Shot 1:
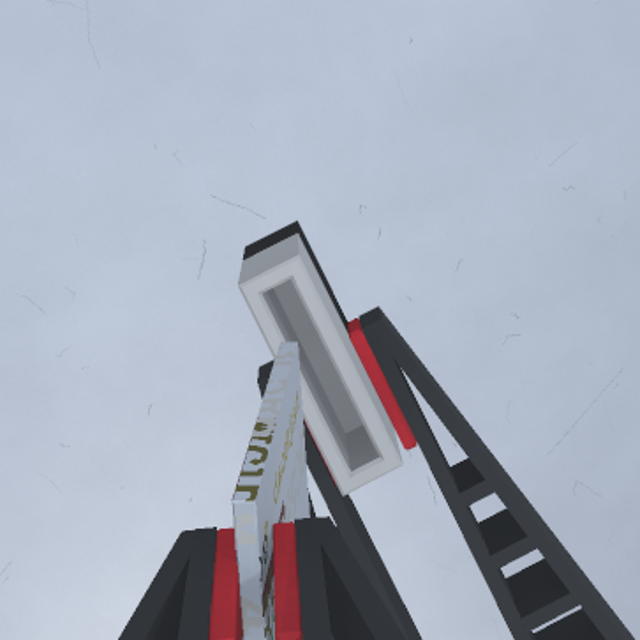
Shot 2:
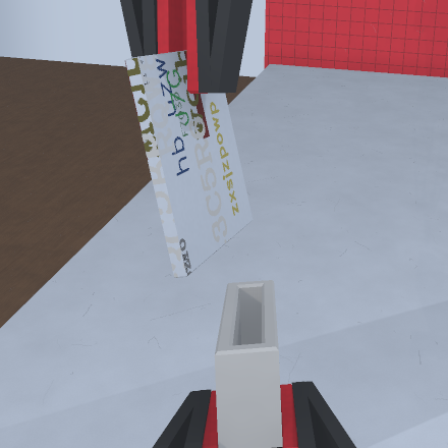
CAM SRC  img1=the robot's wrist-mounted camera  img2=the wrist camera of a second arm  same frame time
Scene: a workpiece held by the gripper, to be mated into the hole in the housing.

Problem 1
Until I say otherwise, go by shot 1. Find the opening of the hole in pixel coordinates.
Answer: [320, 376]
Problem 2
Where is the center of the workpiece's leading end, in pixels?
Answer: [296, 437]
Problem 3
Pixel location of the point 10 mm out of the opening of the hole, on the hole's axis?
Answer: [323, 405]
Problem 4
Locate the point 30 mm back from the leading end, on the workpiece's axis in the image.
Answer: [256, 612]
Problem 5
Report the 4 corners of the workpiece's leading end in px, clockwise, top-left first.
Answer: [280, 341], [298, 341], [311, 531], [293, 531]
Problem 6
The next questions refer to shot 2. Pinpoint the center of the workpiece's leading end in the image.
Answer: [218, 246]
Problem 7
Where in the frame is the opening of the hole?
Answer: [248, 310]
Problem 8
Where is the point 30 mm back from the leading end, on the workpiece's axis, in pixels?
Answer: [177, 64]
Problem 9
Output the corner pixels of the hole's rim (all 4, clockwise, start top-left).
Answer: [239, 285], [261, 284], [261, 341], [232, 344]
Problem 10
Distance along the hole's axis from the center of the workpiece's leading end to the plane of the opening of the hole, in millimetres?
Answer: 11.2 mm
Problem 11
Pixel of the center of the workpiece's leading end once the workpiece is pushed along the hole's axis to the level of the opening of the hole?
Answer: [221, 315]
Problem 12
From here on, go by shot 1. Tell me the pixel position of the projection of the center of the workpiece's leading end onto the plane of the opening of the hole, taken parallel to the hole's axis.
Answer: [295, 402]
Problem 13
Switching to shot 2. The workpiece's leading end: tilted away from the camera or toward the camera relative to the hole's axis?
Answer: Away
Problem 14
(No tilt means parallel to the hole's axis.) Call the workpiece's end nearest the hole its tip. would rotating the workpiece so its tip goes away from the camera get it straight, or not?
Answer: no
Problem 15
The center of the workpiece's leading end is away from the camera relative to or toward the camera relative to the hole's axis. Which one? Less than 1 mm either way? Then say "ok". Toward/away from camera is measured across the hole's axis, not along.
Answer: Toward
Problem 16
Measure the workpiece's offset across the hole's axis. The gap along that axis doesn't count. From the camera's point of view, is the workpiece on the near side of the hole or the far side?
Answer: The near side.
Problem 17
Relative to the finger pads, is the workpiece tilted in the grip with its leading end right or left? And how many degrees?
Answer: Right, 9.3°
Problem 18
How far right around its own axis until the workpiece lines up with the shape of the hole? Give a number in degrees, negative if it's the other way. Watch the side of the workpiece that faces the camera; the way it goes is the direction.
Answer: 23.0
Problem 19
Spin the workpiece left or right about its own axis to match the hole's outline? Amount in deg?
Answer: Right, 23.0°
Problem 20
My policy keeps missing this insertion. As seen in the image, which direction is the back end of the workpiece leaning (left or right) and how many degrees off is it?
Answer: Left, 9.8 degrees
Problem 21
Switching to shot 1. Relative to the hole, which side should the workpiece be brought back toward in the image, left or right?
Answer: Right
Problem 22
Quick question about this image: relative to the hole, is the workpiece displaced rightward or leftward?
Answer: It's displaced leftward.
